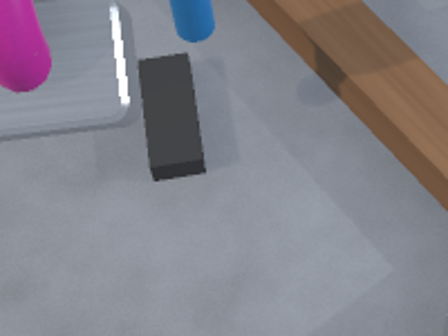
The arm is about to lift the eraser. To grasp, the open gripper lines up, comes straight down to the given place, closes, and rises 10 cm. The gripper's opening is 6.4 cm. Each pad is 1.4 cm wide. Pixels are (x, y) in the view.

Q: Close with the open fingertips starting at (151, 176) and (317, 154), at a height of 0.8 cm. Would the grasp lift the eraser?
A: No
